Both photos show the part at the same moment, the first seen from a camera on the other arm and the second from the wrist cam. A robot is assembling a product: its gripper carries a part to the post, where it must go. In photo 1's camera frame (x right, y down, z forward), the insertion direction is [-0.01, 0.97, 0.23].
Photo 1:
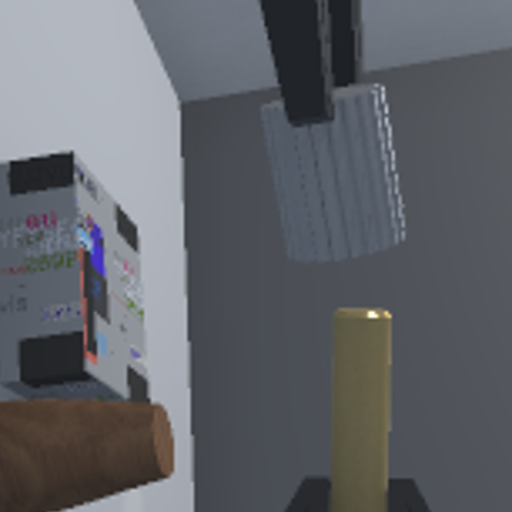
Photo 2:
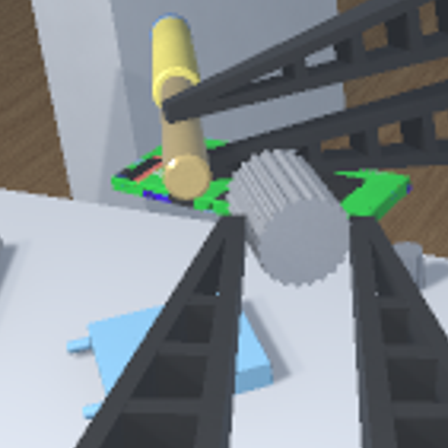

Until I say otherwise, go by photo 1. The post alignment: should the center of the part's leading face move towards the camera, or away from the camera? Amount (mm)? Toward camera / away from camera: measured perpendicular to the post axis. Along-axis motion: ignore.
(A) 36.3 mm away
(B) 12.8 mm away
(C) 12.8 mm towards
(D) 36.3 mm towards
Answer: B
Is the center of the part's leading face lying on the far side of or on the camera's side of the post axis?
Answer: Camera's side
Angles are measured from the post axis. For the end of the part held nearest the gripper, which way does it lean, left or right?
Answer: left
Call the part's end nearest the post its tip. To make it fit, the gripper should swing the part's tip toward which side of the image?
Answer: Left
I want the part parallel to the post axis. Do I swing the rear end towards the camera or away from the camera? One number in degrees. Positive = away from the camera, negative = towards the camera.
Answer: +9
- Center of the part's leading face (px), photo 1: (346, 245)
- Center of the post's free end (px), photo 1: (362, 310)
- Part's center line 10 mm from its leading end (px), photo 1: (333, 163)
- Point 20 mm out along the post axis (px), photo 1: (365, 157)
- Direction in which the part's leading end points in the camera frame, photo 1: [0.17, 0.92, 0.37]
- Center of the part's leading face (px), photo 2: (271, 191)
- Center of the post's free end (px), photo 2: (187, 178)
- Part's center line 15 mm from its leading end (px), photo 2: (299, 234)
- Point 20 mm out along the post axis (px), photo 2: (191, 217)
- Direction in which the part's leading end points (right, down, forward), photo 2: [-0.28, -0.42, 0.86]
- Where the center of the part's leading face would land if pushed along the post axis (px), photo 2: (265, 174)
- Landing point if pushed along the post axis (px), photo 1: (345, 322)
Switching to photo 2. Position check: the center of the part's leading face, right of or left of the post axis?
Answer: Right
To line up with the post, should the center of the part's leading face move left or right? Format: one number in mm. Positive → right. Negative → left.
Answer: -12.8
